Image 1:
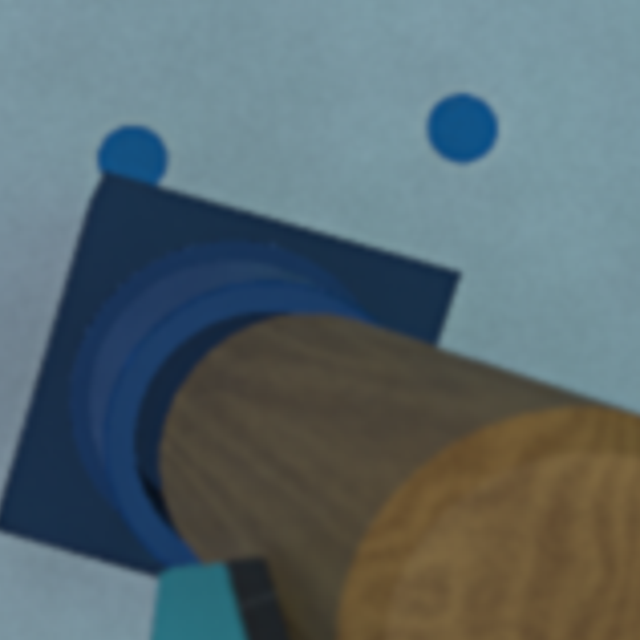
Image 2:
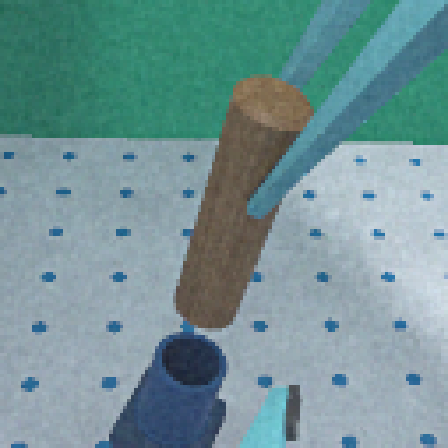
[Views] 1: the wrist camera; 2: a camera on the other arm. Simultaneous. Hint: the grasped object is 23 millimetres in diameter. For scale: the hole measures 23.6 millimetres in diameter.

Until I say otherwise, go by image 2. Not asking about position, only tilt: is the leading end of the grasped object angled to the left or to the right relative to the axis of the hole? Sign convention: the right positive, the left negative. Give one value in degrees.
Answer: 1
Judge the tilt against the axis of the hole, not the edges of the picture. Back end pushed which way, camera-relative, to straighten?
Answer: Toward the camera.
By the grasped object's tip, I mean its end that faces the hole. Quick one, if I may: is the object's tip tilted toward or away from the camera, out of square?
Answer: Toward
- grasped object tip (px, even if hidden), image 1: [302, 455]
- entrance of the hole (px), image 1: [264, 440]
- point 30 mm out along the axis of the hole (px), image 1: [299, 481]
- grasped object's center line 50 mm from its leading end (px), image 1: [431, 543]
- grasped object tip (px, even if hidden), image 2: [204, 308]
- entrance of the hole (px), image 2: [191, 360]
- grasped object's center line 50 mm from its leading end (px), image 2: [241, 200]
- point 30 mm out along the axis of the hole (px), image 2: [209, 313]
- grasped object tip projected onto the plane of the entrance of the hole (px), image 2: [185, 359]
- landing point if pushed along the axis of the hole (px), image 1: [263, 415]
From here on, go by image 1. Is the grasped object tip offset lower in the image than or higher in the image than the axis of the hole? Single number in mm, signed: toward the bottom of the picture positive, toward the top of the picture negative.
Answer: -2.3
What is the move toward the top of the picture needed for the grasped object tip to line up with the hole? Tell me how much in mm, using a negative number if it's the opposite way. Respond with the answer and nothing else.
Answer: -2.3
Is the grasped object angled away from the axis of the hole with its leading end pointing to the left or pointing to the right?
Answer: left
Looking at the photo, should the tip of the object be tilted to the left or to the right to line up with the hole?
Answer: To the right.
